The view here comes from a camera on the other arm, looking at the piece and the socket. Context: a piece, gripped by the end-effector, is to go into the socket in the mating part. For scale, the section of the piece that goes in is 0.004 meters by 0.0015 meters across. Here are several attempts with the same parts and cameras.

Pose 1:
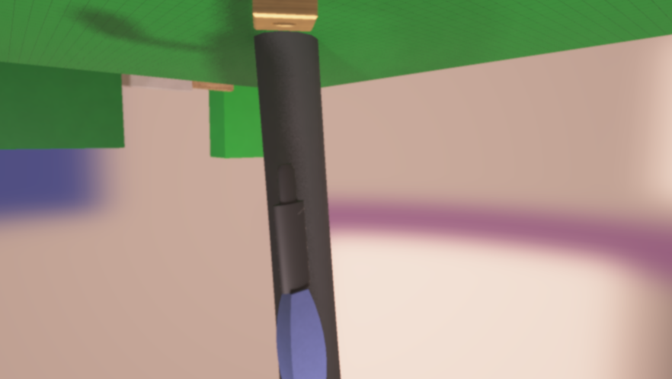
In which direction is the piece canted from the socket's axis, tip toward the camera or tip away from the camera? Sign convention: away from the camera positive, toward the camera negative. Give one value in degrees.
-3

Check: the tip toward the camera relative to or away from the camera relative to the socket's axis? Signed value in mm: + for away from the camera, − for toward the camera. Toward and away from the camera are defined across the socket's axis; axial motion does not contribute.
4.0

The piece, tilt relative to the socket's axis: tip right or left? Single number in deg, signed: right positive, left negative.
-4
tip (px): x=285, y=164

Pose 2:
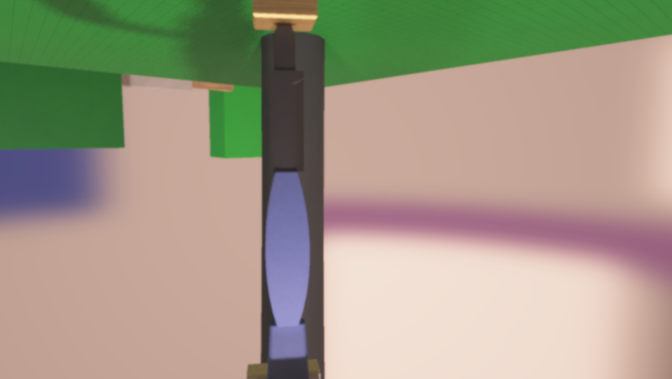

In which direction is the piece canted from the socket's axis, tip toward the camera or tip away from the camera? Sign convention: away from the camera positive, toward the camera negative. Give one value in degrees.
0

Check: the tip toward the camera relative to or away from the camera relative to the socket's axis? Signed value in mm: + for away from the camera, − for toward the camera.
0.0

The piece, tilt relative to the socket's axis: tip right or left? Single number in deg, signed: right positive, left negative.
0
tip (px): x=284, y=26
